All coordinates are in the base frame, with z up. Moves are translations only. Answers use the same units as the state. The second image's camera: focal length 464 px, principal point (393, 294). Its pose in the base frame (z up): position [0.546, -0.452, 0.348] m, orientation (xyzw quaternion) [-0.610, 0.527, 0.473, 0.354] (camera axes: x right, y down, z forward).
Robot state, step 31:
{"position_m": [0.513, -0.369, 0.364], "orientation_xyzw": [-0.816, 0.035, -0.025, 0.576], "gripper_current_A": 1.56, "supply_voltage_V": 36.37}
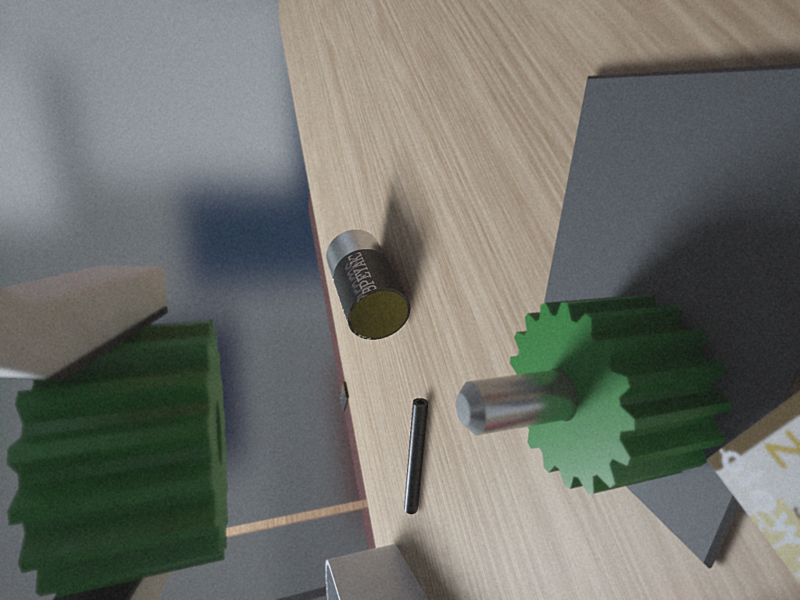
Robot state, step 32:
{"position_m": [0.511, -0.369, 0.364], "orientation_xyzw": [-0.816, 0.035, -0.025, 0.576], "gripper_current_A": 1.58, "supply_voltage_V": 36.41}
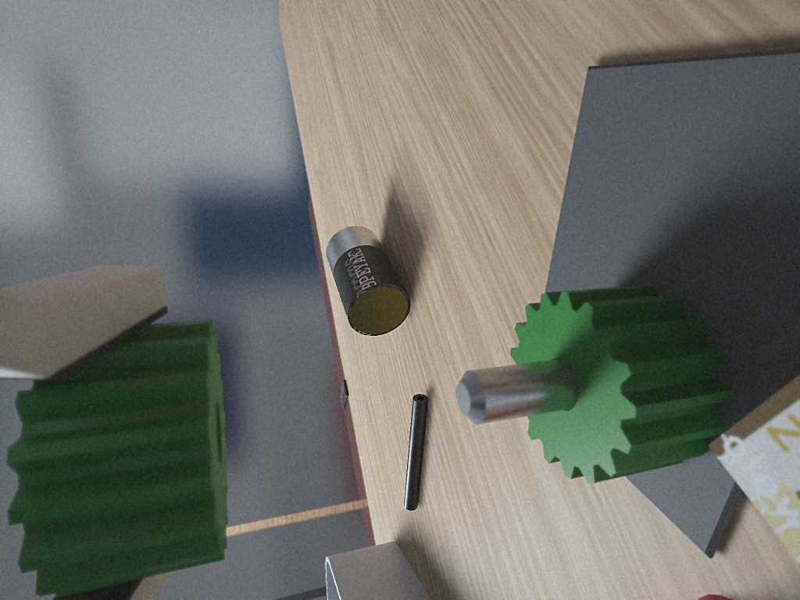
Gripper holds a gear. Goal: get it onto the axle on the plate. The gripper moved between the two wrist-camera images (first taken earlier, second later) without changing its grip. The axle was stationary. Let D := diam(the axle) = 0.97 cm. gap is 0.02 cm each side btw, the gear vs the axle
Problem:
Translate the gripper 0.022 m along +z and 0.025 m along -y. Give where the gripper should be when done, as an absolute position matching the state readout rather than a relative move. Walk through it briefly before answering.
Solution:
Now at [0.511, -0.369, 0.364]
Move by [0.000, -0.025, 0.022]
x: 0.511 + 0.000 = 0.511
y: -0.369 - 0.025 = -0.394
z: 0.364 + 0.022 = 0.386
Final answer: [0.511, -0.394, 0.386]
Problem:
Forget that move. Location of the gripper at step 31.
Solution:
[0.513, -0.369, 0.364]
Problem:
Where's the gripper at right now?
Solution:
[0.511, -0.369, 0.364]
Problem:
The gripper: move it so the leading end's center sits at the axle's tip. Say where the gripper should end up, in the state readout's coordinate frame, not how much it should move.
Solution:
[0.512, -0.372, 0.323]
